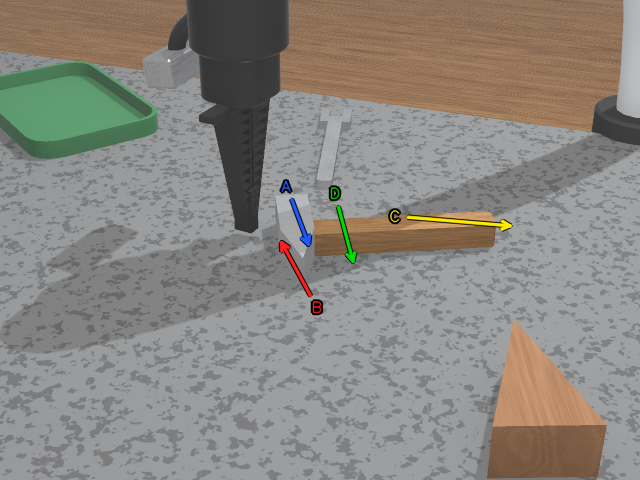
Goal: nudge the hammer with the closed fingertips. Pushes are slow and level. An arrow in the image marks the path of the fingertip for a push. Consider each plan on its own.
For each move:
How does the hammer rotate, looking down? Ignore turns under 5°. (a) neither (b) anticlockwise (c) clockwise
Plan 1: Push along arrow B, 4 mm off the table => c
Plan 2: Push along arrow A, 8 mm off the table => a
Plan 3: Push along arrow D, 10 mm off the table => c
